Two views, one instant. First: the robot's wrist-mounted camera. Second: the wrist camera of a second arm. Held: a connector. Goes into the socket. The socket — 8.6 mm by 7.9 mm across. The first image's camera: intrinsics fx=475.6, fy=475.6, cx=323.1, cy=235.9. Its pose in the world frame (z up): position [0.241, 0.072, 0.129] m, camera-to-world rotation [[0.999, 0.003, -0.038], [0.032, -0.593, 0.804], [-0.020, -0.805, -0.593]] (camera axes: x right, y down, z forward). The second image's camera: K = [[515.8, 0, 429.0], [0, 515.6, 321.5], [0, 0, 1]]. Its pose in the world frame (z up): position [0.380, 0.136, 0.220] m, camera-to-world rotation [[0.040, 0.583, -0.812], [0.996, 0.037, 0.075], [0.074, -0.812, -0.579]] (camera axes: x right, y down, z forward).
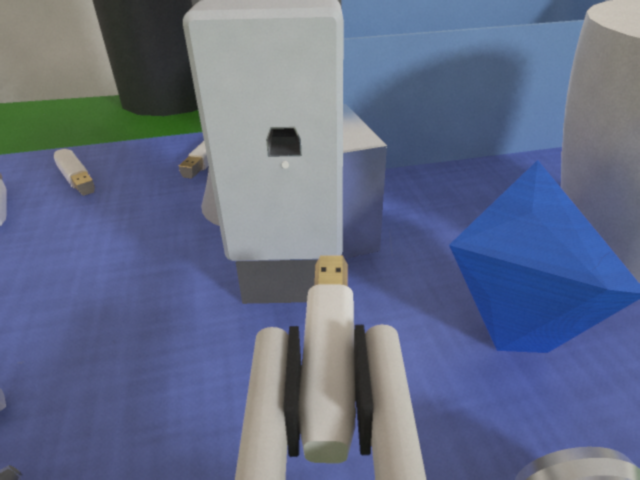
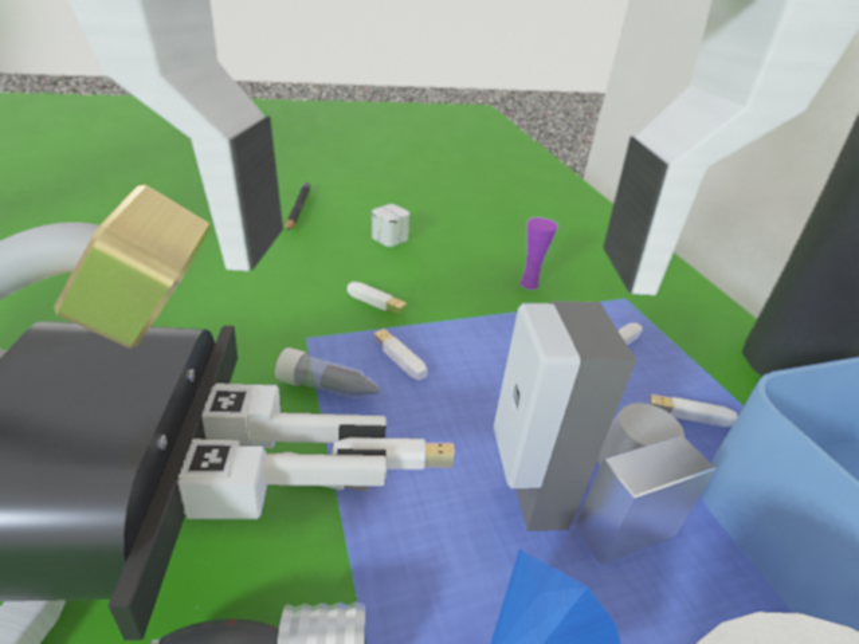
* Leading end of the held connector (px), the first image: (331,266)
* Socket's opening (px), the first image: (283,142)
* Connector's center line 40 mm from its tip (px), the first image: (327,405)
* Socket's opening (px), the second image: (516,395)
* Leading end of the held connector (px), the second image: (453,454)
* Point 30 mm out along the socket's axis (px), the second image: (445,395)
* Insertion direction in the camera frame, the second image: [0.99, 0.01, 0.11]
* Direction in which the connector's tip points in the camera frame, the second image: [1.00, 0.03, 0.07]
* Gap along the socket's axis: 26.0 mm
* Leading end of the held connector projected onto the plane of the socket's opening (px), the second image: (514,453)
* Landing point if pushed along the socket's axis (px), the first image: (329,209)
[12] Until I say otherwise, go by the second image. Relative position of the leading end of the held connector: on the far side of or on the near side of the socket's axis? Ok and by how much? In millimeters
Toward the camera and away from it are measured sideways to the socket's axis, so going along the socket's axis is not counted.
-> Far side, 8.0 mm
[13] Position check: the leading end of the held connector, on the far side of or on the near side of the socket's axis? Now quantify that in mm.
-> Far side, 8.0 mm
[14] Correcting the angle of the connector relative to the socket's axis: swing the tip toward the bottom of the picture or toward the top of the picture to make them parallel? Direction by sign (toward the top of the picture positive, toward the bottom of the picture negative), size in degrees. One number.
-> 2
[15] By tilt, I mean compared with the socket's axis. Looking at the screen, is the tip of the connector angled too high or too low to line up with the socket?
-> Too low
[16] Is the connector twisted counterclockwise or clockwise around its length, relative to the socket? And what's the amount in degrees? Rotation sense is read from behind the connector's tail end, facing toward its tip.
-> 0°
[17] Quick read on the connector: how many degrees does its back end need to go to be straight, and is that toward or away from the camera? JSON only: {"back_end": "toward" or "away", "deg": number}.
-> {"back_end": "toward", "deg": 2}
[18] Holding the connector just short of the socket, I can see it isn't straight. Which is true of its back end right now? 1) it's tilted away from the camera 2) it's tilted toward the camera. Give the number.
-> 1
